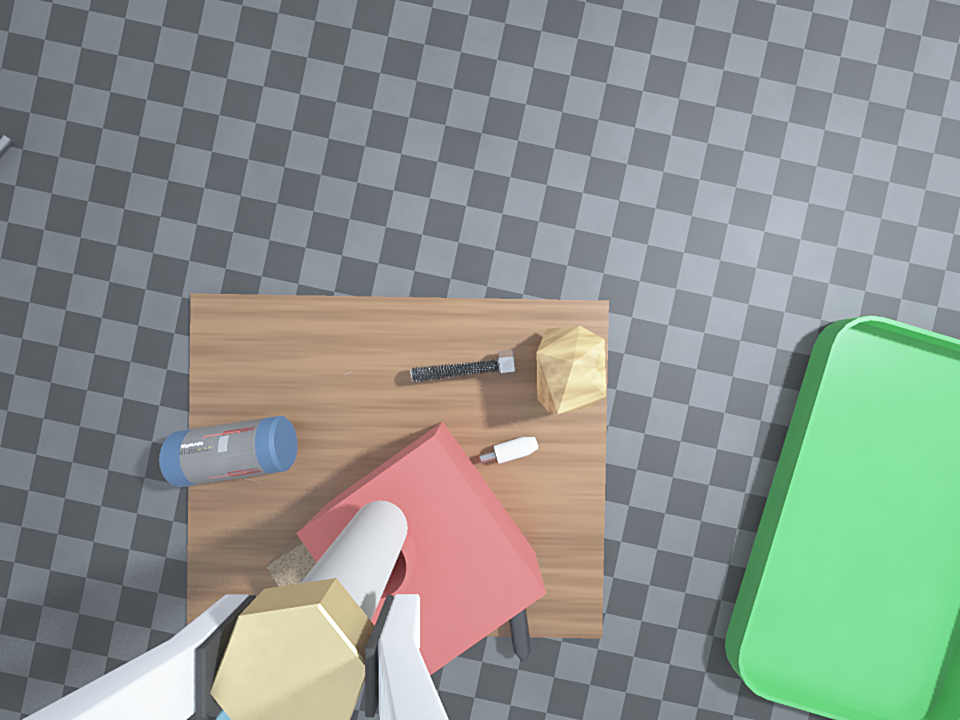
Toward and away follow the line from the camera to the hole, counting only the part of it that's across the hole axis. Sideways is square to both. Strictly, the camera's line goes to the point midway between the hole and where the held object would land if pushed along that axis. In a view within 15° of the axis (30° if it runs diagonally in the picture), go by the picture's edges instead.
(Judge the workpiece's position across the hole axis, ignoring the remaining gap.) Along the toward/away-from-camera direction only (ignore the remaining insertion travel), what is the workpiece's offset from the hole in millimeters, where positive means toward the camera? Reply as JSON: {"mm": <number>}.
{"mm": 21.6}
